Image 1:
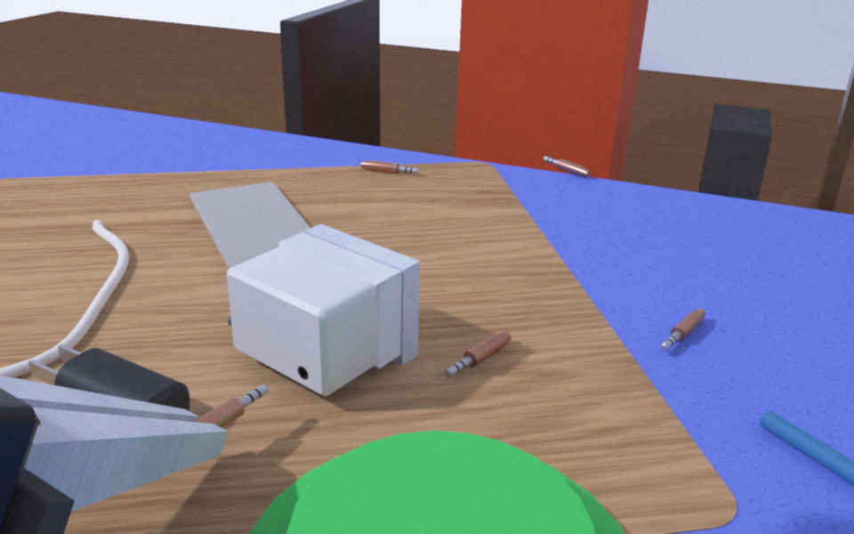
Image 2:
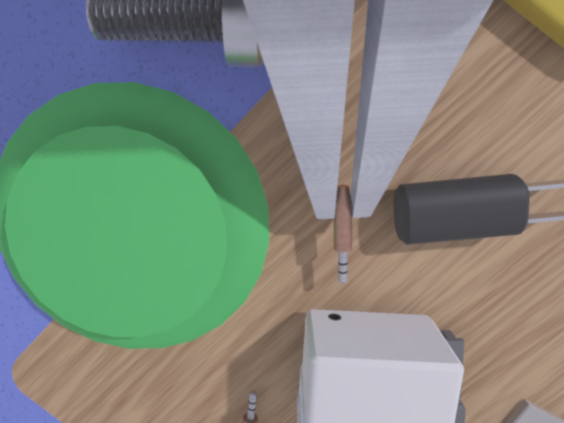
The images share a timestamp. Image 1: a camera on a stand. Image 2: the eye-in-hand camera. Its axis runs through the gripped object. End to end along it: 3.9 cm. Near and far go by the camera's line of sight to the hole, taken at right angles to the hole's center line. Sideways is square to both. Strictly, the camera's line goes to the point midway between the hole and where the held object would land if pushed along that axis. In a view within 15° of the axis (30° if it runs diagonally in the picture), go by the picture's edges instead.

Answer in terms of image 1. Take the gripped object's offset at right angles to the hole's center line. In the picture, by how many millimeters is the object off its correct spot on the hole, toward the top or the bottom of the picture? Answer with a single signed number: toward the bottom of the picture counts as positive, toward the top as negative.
-2 mm

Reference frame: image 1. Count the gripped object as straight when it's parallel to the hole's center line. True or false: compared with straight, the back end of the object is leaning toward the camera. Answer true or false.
true

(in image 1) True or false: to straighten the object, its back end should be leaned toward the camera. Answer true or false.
false

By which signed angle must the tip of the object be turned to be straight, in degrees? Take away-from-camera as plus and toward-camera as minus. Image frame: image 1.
-6°
